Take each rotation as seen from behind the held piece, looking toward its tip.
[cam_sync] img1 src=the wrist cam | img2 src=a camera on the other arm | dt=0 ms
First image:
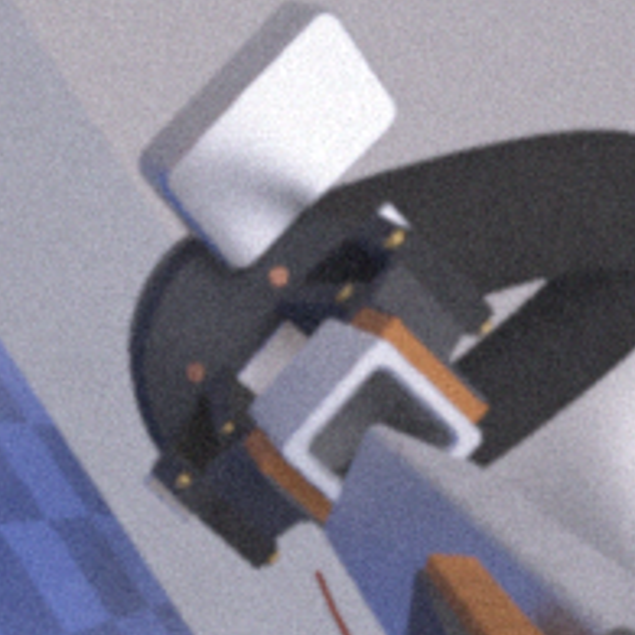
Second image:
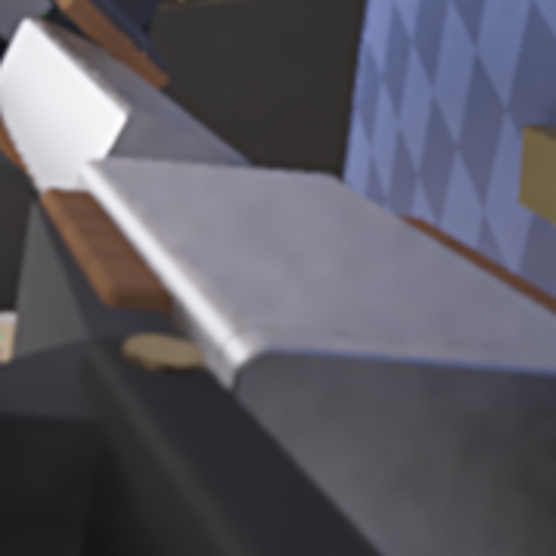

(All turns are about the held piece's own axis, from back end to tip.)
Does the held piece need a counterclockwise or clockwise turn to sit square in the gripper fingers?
counterclockwise
